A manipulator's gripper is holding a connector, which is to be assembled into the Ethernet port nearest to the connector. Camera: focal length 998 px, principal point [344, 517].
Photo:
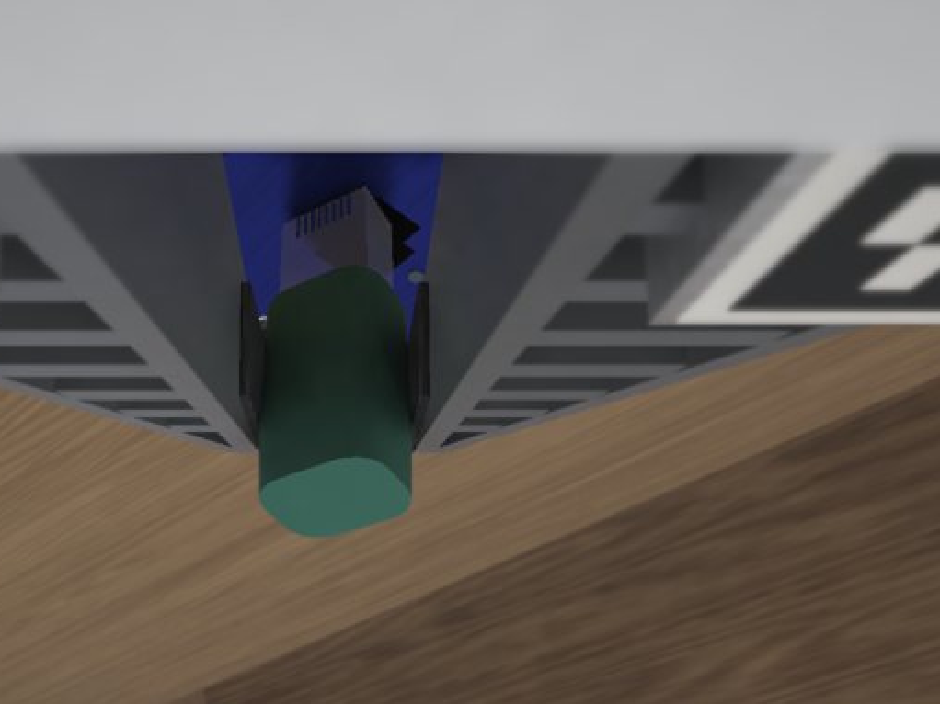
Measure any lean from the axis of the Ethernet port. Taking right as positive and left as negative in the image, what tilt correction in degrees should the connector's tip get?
2°
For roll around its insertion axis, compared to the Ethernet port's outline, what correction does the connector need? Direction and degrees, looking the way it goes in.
Counterclockwise 20°
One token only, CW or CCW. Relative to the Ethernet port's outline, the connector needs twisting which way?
CCW
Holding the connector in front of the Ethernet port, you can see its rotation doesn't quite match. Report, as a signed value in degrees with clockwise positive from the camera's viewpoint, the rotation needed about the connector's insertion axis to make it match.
-20 degrees
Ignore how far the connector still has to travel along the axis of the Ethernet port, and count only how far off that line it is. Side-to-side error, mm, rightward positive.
-3.8 mm
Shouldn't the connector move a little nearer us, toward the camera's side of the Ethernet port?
No
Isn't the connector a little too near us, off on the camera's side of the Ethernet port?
Yes
